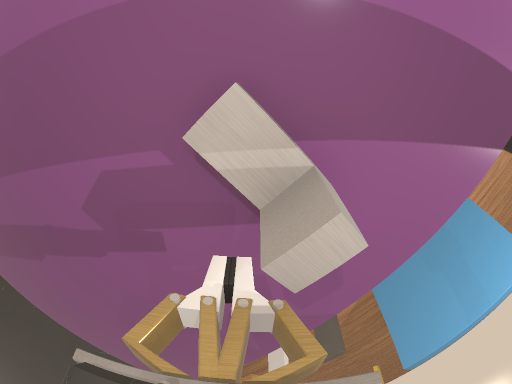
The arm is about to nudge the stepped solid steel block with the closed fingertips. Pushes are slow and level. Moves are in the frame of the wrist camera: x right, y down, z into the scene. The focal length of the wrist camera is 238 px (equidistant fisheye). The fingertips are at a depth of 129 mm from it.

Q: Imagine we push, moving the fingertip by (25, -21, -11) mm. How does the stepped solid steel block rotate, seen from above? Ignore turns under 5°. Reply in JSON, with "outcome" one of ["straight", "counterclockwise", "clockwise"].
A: {"outcome": "counterclockwise"}

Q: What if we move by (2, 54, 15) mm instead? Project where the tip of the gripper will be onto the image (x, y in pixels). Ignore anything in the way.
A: (239, 332)

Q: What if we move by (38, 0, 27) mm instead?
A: (292, 254)
